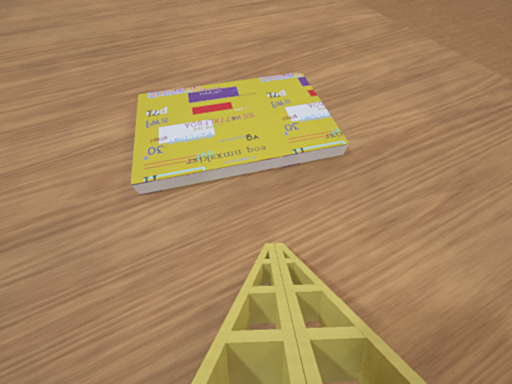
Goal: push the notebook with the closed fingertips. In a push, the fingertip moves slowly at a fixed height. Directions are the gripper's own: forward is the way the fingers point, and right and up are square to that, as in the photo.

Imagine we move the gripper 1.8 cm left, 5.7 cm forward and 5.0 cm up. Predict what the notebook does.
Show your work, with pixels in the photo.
The push goes from (273, 250) to (239, 142).
In the photo, it goes mostly up.
The center of mass is at (234, 123).
The push's line passes through the center of mass.
Pushing up, through the center of mass, slides it with almost no turn.
Answer: It slides along with almost no turn.

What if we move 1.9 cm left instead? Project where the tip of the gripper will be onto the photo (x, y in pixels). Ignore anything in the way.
(236, 251)

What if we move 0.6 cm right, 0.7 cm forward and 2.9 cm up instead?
(283, 191)

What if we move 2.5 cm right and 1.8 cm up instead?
(326, 216)
